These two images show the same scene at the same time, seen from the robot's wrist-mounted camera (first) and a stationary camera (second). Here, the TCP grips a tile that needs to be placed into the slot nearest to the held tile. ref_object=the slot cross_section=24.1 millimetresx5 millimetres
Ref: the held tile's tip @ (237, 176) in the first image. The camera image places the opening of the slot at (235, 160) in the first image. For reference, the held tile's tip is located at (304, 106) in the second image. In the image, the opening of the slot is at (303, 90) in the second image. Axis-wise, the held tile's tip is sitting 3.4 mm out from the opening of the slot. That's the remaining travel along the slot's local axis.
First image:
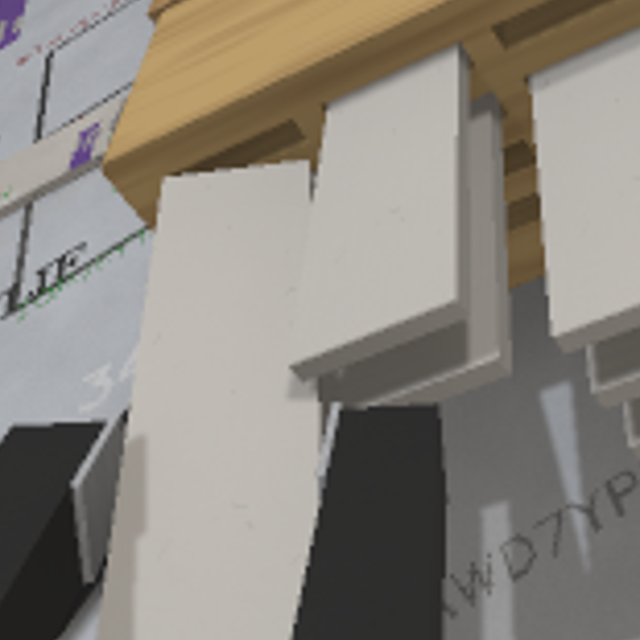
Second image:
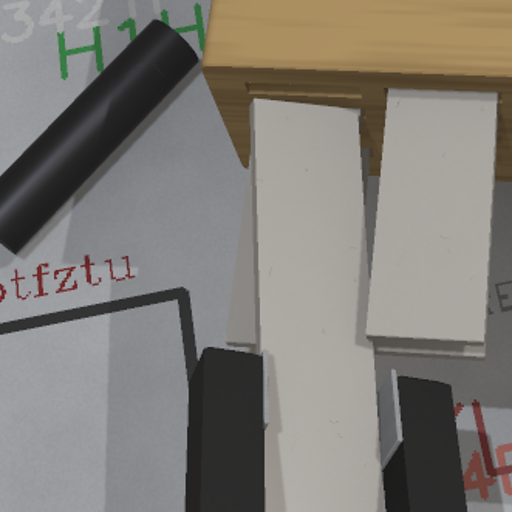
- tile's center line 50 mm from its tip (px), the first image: (226, 409)
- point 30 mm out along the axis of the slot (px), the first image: (201, 295)
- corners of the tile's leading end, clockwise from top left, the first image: (163, 177), (309, 158), (311, 176), (166, 195)
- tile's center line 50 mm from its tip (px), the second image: (314, 338)
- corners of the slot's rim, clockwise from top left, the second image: (244, 82), (359, 87), (361, 98), (248, 93)
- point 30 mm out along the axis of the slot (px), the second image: (286, 224)
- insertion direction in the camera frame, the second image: [0.08, -0.90, 0.42]
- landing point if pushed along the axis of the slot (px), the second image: (305, 92)
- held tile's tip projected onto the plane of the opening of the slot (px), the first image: (241, 163)

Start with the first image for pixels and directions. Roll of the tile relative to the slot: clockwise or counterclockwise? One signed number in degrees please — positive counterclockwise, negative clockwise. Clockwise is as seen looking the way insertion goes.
-25

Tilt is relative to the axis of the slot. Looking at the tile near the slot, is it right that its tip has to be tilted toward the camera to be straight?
Yes

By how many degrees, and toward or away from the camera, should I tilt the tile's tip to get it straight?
6 degrees, toward the camera.

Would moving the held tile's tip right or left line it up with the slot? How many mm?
left, 1 mm

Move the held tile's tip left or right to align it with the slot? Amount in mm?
left, 1 mm

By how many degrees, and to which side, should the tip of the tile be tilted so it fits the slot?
6° to the right

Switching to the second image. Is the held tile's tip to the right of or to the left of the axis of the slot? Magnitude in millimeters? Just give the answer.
right, 1 mm
